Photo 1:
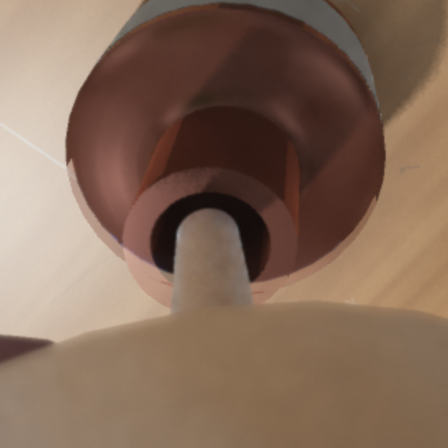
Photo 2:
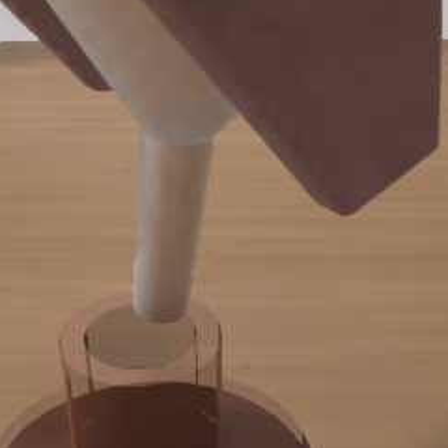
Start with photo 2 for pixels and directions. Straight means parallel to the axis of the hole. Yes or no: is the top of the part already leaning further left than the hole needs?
no

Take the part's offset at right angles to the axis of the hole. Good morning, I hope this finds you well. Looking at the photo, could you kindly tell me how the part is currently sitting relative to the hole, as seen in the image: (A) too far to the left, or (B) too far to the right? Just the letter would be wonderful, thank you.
B

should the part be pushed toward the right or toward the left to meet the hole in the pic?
toward the left

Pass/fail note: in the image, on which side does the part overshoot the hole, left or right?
Right

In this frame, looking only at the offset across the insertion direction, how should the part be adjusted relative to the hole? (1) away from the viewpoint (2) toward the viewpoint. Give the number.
2

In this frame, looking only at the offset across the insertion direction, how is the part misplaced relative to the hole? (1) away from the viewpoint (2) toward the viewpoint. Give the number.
1

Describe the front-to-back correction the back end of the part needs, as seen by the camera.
Leaning away from the camera
